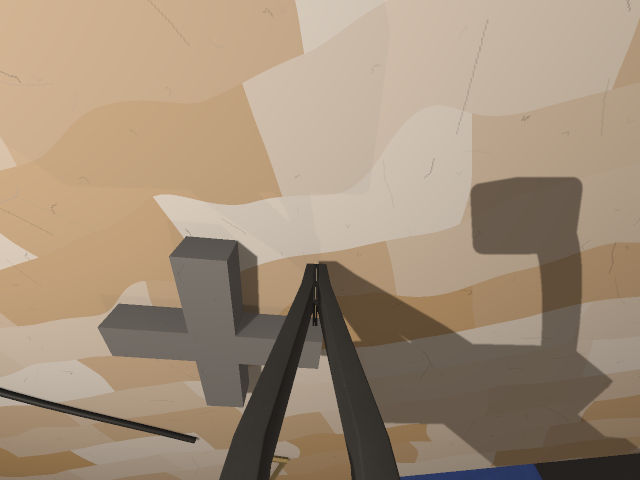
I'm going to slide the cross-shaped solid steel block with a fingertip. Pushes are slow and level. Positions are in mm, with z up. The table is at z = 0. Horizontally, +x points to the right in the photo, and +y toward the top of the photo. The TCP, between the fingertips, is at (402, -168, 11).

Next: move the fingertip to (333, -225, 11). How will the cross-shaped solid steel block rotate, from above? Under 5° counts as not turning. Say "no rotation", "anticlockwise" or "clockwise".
no rotation

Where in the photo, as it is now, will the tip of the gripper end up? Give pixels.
(217, 340)

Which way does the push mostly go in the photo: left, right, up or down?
left

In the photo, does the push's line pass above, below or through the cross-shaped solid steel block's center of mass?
Through it
